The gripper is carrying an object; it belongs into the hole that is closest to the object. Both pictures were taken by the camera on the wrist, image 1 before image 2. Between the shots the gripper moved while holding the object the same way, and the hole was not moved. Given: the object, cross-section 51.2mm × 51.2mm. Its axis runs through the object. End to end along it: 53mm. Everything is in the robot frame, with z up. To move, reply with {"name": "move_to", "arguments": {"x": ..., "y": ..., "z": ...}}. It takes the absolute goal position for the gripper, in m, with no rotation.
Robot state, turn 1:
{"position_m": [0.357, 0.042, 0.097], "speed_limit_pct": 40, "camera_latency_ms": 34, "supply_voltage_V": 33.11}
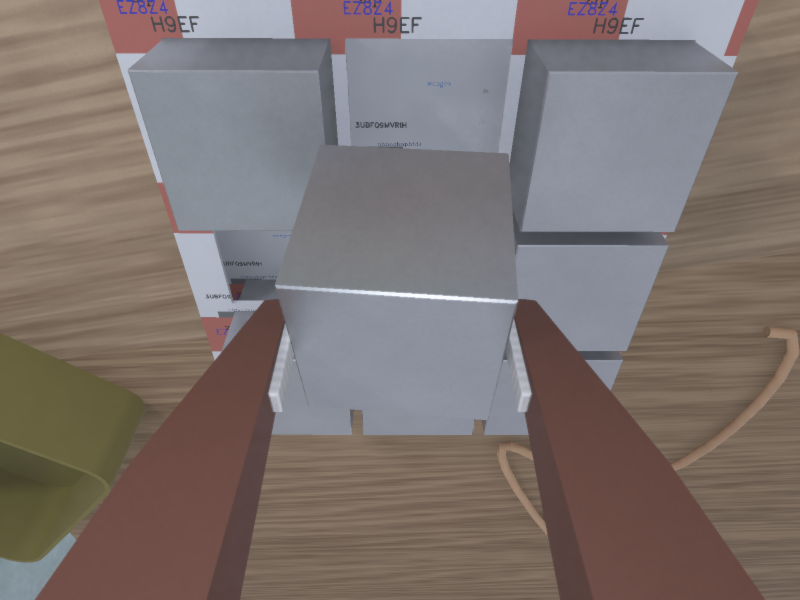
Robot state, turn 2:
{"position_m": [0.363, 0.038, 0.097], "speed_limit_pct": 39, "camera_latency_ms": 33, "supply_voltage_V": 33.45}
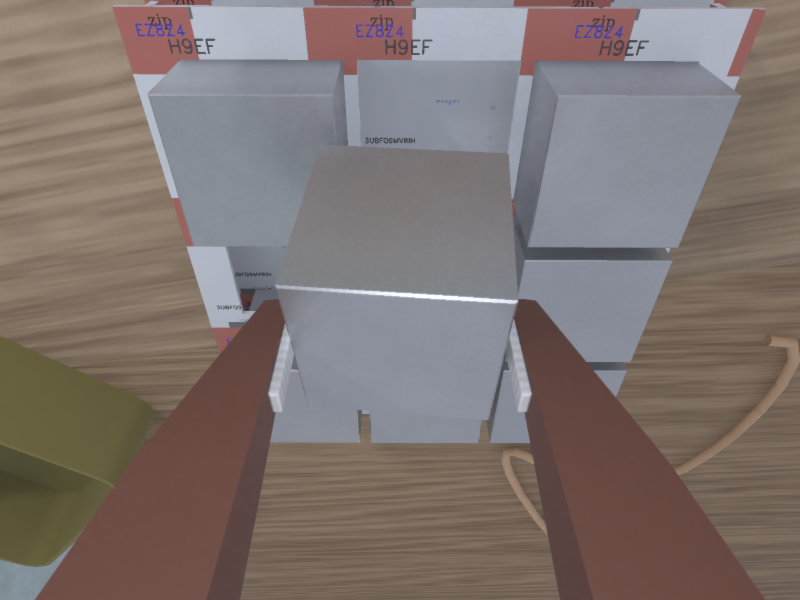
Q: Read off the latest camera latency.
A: 33 ms
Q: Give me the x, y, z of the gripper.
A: [0.363, 0.038, 0.097]
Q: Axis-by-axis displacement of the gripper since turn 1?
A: [0.006, -0.004, 0.000]
